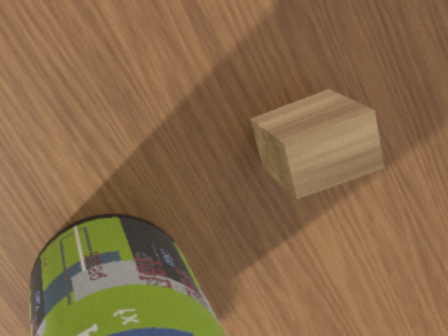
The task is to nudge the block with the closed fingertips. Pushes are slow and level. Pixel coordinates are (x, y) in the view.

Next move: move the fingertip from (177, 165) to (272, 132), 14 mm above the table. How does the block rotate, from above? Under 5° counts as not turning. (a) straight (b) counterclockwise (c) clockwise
c
